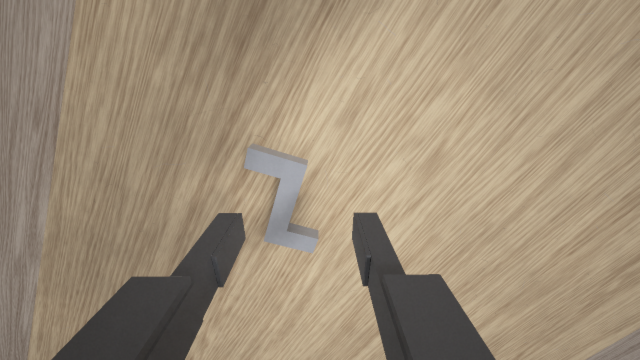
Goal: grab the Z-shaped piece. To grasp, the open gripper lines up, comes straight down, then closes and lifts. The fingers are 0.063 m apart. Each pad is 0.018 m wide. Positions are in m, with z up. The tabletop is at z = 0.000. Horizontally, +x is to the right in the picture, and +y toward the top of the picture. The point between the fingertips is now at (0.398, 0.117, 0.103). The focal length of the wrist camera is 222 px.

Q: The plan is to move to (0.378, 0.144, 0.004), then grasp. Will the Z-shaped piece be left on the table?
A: Yes.

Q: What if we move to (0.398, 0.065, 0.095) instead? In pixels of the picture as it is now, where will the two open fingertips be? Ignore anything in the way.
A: (257, 281) and (346, 280)

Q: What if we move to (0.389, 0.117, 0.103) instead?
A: (228, 225) and (336, 225)
